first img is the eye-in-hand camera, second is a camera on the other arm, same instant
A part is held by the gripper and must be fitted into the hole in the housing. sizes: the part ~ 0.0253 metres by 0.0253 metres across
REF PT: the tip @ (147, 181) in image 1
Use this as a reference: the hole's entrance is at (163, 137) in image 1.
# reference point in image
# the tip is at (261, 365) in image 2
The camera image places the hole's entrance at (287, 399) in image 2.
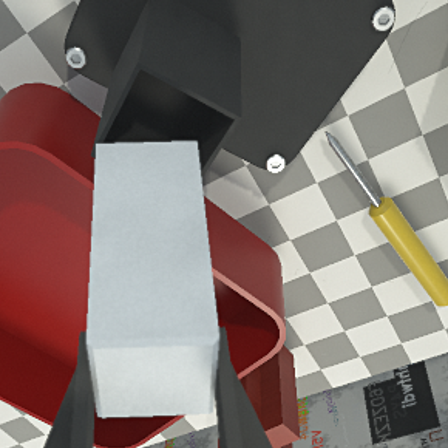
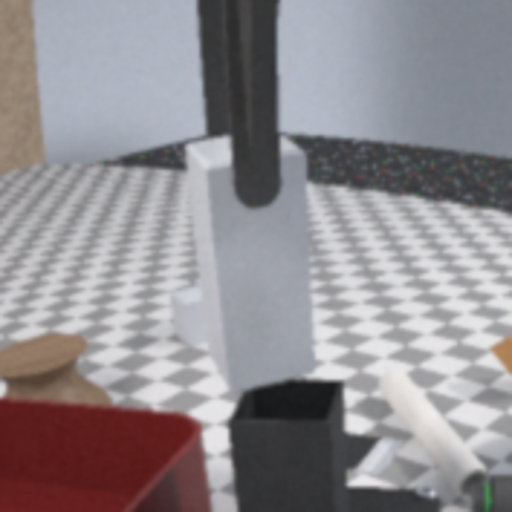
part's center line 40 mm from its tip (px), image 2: (249, 240)
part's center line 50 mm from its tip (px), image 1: (152, 320)
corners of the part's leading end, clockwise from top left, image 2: (214, 357), (286, 340), (310, 374), (234, 393)
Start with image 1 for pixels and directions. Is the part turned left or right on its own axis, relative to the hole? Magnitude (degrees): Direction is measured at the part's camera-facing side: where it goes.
left, 28.0 deg
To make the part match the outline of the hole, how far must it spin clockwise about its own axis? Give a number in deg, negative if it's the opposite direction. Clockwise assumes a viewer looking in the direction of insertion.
28.0
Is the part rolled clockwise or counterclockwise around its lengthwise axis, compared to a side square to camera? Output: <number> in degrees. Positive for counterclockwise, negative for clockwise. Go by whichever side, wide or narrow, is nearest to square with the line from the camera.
0.0
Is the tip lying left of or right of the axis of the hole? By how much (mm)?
left, 3 mm
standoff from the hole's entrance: 11 mm
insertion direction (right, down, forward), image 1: [0.07, -0.74, 0.67]
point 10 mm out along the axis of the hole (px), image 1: (161, 157)
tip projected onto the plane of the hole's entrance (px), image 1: (151, 159)
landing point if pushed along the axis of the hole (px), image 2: (263, 399)
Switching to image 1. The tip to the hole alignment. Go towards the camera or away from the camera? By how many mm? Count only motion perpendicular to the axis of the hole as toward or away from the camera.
towards, 7 mm
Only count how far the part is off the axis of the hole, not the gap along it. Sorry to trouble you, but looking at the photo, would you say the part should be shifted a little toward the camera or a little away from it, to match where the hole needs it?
toward
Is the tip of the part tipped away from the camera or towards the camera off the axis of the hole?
towards
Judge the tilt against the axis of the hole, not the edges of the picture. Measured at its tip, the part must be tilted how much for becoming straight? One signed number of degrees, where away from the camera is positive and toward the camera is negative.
+2.2°
